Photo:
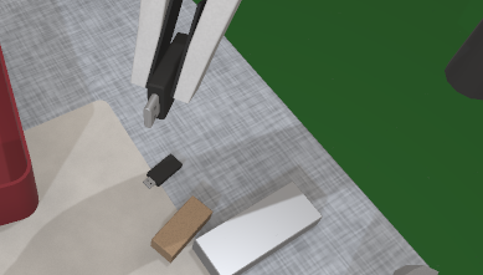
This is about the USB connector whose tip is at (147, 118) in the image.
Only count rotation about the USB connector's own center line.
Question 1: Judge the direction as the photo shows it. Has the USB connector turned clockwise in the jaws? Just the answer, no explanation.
No
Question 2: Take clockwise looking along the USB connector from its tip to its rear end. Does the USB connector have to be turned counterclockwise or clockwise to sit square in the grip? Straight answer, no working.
Clockwise
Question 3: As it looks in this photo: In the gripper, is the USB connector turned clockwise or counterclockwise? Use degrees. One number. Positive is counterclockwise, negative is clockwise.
9
